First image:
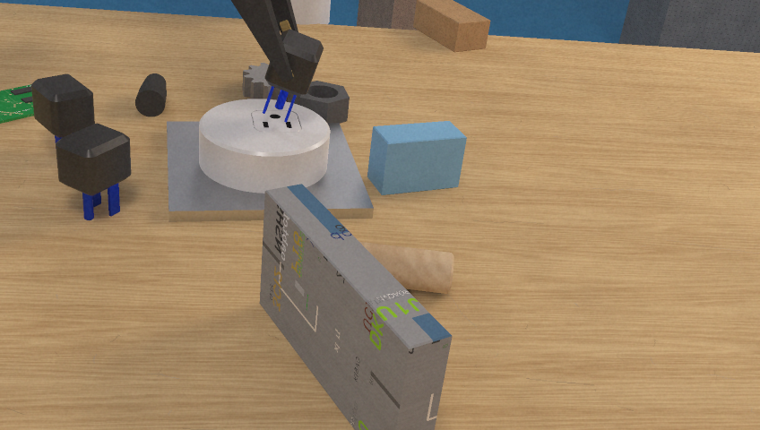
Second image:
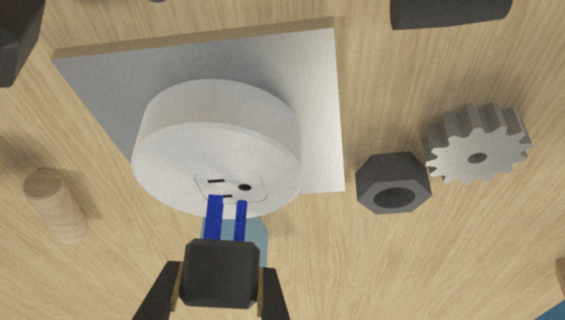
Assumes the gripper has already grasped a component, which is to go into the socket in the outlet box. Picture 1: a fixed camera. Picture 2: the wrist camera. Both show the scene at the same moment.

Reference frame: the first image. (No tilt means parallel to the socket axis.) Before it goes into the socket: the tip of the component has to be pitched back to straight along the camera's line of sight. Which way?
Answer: Toward the lens
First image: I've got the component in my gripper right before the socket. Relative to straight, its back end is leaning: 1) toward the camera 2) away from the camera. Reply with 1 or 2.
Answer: 1
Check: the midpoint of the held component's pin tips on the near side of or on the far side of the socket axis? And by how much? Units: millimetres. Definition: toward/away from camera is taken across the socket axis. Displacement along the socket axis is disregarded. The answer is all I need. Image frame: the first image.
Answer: 0.8 mm to the near side
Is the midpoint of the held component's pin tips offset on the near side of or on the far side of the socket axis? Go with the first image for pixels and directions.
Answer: near side
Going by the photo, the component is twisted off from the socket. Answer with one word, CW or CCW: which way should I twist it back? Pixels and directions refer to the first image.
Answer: CCW
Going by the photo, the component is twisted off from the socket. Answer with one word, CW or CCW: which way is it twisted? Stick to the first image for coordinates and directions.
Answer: CW
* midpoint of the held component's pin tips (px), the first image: x=276, y=112
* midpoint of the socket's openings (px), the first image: x=276, y=120
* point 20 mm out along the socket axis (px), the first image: x=278, y=87
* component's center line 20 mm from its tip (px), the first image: x=288, y=80
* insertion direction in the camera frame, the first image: [-0.11, 0.86, 0.50]
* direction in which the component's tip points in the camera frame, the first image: [-0.36, 0.80, 0.48]
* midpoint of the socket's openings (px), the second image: x=231, y=188
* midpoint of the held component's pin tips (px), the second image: x=228, y=199
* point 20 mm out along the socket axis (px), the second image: x=226, y=229
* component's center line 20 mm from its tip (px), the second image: x=223, y=246
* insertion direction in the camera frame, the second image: [0.03, -0.81, 0.58]
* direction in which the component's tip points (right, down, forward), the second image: [0.05, -0.93, 0.36]
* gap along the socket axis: 5.7 mm
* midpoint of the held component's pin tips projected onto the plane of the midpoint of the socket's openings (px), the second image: x=229, y=188
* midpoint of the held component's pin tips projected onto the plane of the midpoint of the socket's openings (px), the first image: x=276, y=121
